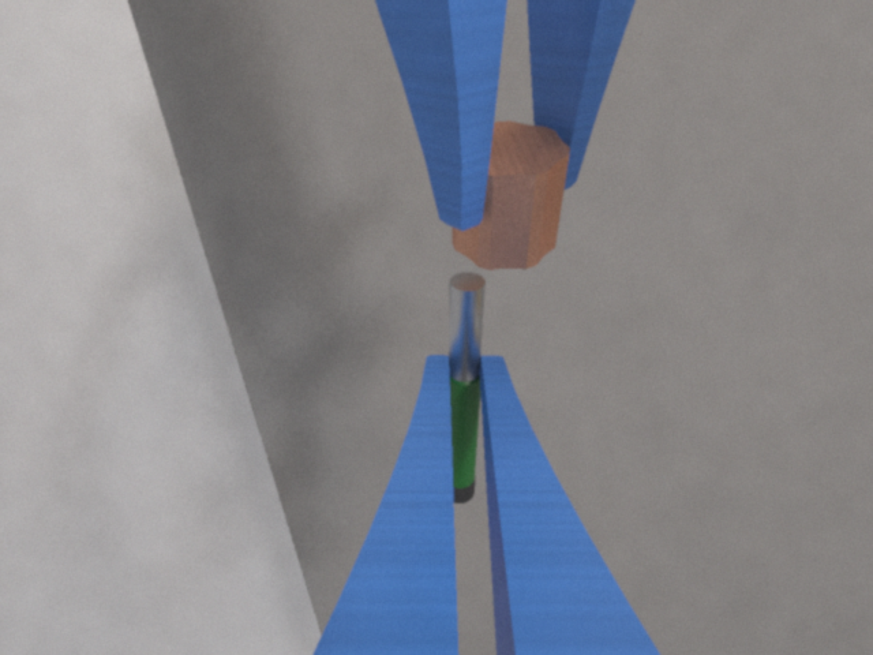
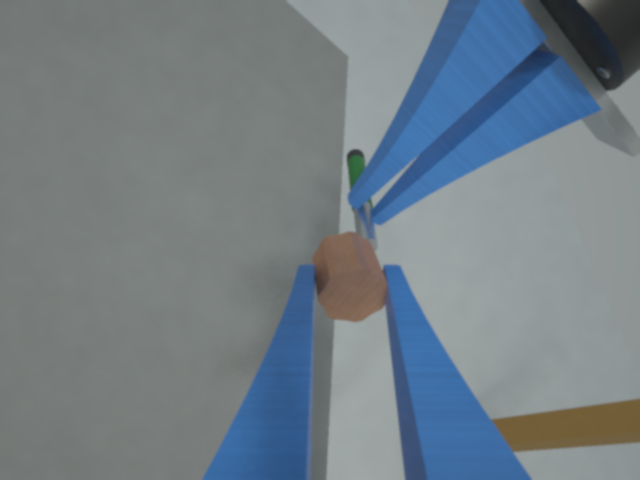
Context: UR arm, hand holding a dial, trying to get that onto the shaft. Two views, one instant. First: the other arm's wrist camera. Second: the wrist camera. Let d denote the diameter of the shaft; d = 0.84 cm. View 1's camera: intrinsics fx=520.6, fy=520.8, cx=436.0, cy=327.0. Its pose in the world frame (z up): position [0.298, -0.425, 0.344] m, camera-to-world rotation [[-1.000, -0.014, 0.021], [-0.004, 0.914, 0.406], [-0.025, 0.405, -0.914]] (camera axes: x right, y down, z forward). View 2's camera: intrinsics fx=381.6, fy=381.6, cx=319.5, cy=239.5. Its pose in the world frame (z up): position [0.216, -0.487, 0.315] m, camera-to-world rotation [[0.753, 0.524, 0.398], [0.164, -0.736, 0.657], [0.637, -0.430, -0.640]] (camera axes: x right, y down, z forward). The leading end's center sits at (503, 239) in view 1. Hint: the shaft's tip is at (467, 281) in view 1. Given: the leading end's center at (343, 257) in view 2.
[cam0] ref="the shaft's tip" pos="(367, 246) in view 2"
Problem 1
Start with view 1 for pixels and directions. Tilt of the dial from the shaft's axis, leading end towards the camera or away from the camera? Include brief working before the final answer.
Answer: Leading end at (503, 239)
20 mm back along its center line: (508, 159)
If it were straight, that would be at (510, 154)
The difference has a component of 4.7 px towards the camera
At about 1.66 px/mm, that's 4.7 / 1.66 = 2.8 mm
Its back end leans asin(2.8 / 20) = 8° that way, so its leading end points away from the camera
Final answer: Away
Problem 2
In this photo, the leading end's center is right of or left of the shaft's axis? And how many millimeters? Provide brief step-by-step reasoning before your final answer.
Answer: Leading end at (503, 239), shaft at (467, 281)
Gap along the axis ≈ 7.9 mm
Pushed straight on, it lands at (501, 268)
Its miss has a component of 32.6 px right
Scale that way ≈ 4.22 px/mm
Offset = 32.6 / 4.22 = 7.7 mm
Final answer: Right, 7.7 mm
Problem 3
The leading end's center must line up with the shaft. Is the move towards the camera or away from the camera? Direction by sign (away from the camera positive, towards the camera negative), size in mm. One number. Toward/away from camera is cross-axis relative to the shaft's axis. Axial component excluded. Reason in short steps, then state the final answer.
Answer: View 1: leading end at (503, 239), shaft at (467, 281)
View 2: leading end at (343, 257), shaft at (367, 246)
Let g be the gap along the axis, d the offset away from view 1's camera, and s the offset to the right in view 1
s ≈ 7.7 mm
In view 1 it looks 10.0 mm out along the axis: 0.85 g + 0.53 d - 0.02 s = 10.0
In view 2 it looks -9.8 mm across the axis (right is positive): -0.83 d - 0.56 s = -9.8
Solving: g = 7.8 mm, d = 6.6 mm
Final answer: -6.6
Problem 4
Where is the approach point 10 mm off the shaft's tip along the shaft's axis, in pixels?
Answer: (469, 243)
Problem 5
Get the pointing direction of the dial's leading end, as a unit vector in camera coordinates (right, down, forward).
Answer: [0.04, 0.70, 0.71]
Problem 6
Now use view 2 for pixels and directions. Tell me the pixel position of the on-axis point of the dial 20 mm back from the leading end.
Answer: (352, 291)
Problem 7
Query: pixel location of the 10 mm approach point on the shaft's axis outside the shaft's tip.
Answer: (369, 263)
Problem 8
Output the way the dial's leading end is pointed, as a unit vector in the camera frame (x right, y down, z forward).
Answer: [-0.11, -0.55, 0.83]
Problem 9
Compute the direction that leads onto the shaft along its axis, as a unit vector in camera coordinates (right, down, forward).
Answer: [0.01, -0.62, 0.79]
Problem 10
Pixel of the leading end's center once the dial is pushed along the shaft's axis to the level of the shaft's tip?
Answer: (342, 244)
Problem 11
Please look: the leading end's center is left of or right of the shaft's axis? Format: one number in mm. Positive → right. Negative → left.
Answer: -9.9
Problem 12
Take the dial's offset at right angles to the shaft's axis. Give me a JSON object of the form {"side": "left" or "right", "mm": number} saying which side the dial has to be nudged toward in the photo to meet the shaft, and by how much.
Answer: {"side": "right", "mm": 9.9}
